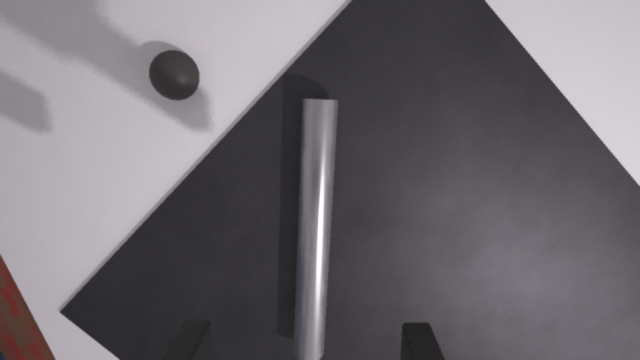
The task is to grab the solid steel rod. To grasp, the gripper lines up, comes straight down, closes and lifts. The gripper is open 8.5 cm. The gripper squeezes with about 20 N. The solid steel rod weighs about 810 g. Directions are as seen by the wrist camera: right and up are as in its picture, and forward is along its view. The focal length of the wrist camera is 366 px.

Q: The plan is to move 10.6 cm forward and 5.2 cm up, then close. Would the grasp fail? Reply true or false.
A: true
